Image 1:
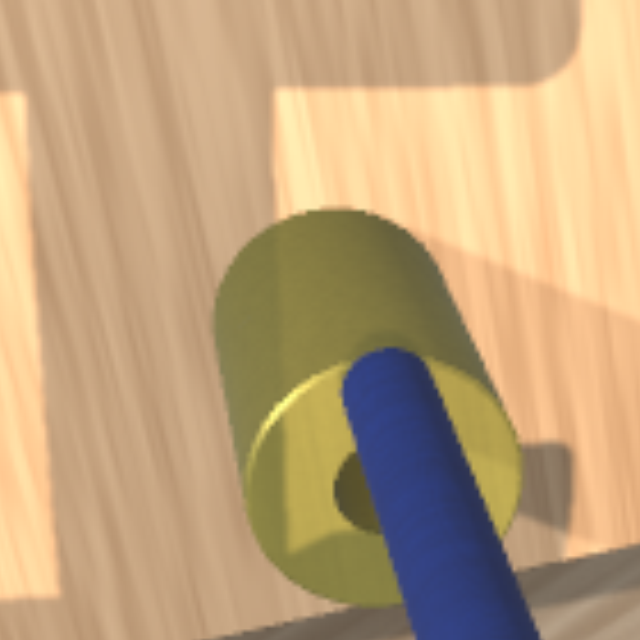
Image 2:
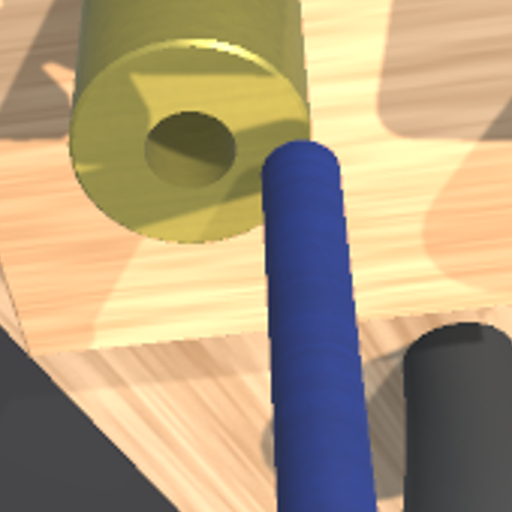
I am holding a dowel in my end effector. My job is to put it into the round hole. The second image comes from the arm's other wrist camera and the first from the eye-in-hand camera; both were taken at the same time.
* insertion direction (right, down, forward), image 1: [-0.22, -0.44, 0.87]
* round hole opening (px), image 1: (386, 486)
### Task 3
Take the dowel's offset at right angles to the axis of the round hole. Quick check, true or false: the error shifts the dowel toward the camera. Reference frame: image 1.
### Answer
True
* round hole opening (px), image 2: (190, 150)
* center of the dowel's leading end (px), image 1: (388, 391)
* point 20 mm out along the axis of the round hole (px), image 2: (189, 298)
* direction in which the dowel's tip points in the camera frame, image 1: [-0.22, -0.44, 0.87]
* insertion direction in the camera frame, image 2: [0.01, -0.75, 0.66]
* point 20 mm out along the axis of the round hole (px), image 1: (428, 614)
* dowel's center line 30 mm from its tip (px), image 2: (319, 418)
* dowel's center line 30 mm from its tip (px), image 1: (458, 588)
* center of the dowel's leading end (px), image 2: (300, 173)
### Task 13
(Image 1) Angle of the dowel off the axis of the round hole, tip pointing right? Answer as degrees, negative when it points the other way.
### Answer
0.0
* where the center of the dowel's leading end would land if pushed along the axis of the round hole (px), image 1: (381, 372)
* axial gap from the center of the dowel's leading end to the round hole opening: 3.6 mm
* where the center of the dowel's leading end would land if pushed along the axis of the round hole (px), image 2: (298, 149)
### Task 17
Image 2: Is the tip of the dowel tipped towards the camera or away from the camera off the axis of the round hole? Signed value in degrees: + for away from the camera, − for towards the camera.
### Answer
0.0
